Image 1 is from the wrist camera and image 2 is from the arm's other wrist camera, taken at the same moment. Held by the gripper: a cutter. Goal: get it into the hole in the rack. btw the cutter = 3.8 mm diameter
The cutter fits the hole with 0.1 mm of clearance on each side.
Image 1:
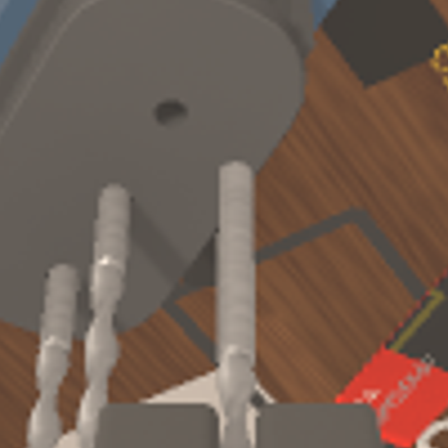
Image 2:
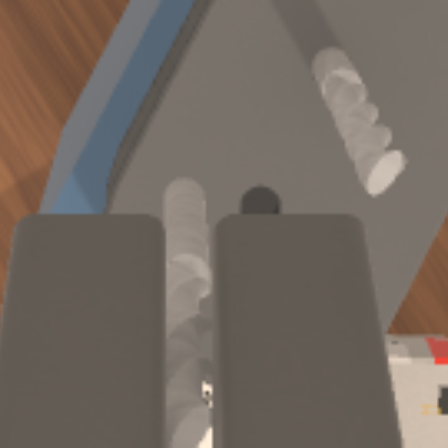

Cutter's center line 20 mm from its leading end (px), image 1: (236, 303)

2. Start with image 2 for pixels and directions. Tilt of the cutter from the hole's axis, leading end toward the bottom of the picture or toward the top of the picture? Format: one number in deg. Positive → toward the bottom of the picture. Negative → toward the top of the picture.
0
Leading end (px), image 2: (184, 197)

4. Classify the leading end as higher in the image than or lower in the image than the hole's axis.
Higher

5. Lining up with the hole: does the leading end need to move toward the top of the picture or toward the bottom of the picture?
Down
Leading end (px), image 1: (235, 172)
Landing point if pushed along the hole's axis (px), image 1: (235, 130)
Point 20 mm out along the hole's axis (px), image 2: (271, 261)
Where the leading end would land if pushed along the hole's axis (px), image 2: (183, 180)
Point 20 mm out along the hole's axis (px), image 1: (165, 234)
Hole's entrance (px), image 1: (171, 113)
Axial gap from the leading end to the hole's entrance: 7.3 mm
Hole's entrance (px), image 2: (260, 207)
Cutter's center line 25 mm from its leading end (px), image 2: (186, 269)
